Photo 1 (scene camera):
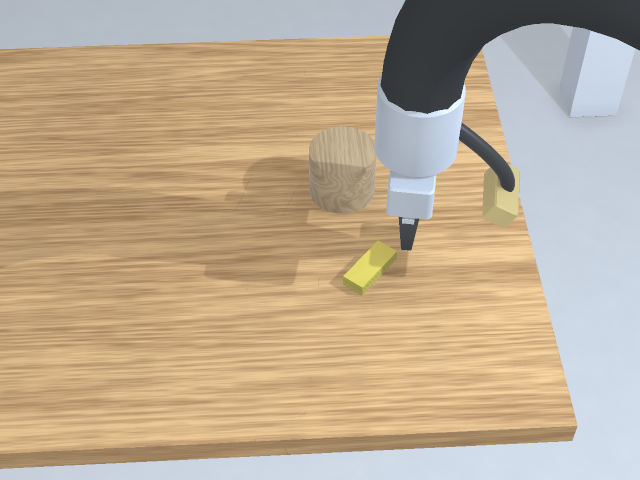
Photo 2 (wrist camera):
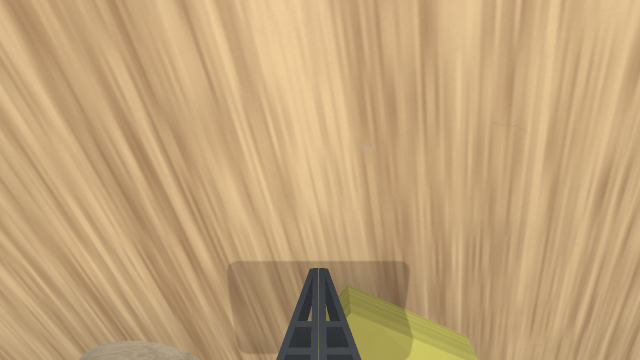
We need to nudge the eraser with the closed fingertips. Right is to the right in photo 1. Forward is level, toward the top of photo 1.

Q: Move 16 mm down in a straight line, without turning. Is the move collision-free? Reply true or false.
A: false
